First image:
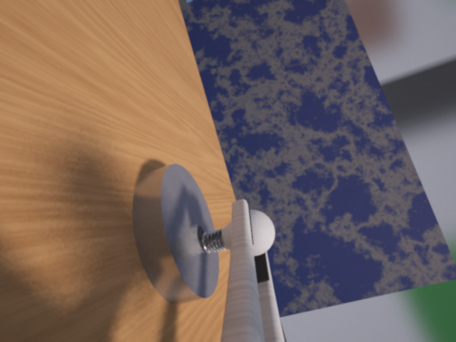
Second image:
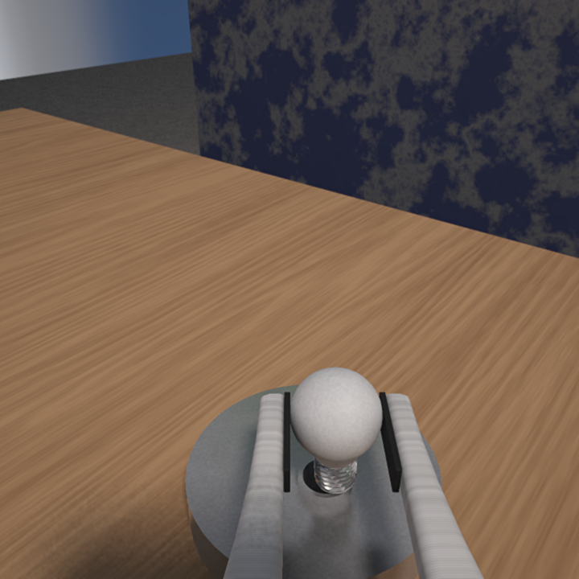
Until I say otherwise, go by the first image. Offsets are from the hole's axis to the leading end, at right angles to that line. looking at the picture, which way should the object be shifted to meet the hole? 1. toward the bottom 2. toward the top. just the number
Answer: 2
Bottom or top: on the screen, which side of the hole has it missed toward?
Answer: bottom
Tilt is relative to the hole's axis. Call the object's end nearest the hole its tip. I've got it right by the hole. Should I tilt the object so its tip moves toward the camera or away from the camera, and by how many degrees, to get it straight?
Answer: Tip toward the camera, 6.6°
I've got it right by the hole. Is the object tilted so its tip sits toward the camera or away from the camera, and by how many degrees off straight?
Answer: Tip away from the camera, 6.6°
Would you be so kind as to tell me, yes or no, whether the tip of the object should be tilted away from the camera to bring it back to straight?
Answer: No
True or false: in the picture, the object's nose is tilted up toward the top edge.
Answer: True
